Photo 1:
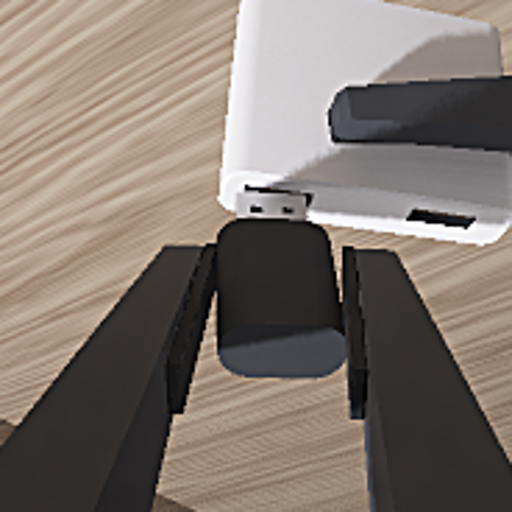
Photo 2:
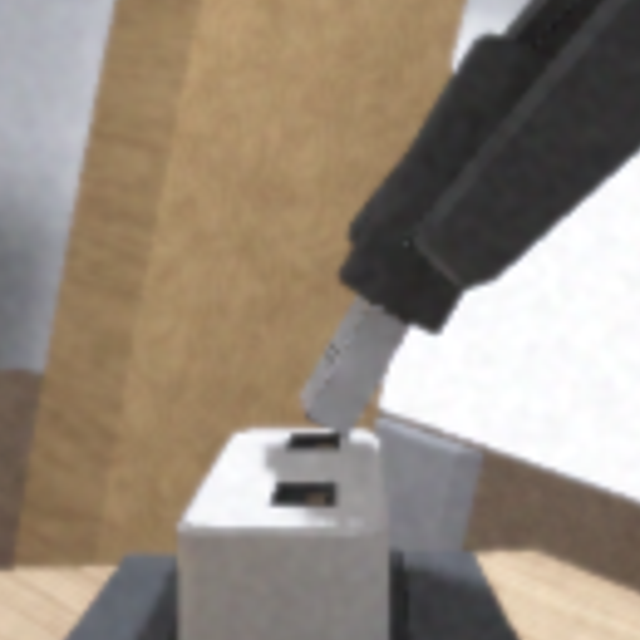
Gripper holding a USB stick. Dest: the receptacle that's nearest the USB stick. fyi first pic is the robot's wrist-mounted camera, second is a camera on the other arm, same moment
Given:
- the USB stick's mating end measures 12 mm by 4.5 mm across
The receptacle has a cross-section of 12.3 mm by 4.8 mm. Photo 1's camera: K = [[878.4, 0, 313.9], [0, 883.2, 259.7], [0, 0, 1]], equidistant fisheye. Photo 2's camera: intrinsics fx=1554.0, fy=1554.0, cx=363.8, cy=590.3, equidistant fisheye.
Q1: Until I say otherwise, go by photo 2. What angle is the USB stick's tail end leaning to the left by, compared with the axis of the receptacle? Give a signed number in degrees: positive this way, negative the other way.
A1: -29.7
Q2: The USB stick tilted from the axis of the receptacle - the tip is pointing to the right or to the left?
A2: left
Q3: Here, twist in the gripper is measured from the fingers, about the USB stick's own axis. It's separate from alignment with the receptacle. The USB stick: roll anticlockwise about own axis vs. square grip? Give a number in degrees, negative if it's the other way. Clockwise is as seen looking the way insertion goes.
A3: -5.2
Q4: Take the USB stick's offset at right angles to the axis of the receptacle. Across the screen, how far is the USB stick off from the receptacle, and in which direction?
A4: 1 mm to the right
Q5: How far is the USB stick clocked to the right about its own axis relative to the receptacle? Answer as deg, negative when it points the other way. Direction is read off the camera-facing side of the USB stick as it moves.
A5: 5.0
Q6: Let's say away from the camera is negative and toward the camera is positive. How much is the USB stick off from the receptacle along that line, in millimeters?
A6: -1 mm
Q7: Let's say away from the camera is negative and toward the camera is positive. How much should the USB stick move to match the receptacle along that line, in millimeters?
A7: +1 mm
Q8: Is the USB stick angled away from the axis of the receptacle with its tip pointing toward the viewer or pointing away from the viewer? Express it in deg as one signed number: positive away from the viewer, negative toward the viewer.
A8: 1.8
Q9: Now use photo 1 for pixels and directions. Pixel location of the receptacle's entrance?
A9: (277, 196)
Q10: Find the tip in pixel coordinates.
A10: (269, 203)
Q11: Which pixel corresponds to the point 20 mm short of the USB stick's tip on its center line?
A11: (275, 272)
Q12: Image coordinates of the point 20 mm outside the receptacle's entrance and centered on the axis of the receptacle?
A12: (270, 302)
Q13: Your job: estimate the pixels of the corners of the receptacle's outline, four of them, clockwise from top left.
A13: (244, 184), (314, 194), (308, 207), (240, 197)
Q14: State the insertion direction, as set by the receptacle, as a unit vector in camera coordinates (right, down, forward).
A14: [0.04, -0.90, 0.42]
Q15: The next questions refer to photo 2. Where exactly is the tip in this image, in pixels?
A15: (322, 418)
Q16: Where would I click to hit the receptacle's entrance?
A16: (313, 442)
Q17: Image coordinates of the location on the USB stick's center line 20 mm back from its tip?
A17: (428, 232)
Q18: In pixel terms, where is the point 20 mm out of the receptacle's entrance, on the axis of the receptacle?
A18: (311, 226)
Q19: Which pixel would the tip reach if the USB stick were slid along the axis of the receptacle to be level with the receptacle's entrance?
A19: (322, 440)
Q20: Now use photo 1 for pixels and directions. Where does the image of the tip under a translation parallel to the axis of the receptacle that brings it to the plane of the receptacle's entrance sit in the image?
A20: (270, 192)
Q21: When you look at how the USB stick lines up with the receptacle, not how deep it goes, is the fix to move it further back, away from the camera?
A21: Yes
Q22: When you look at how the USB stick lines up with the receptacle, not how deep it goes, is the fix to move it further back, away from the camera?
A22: Yes
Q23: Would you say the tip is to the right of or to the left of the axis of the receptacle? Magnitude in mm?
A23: 1 mm left
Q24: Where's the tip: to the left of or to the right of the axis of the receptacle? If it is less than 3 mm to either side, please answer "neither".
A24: neither
